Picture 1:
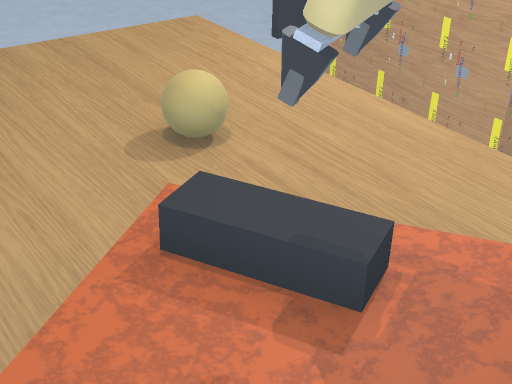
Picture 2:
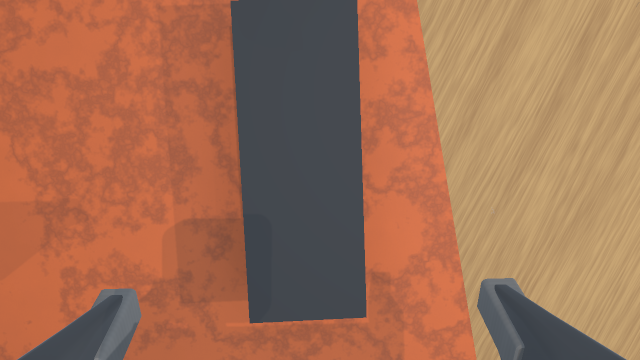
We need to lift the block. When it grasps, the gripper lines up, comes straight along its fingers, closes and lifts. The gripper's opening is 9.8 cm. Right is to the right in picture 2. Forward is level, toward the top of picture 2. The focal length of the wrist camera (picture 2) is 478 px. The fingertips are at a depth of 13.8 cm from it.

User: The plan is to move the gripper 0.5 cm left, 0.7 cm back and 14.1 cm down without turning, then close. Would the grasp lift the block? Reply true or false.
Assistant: true

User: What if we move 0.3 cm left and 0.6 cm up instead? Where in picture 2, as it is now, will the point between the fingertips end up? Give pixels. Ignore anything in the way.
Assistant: [299, 306]
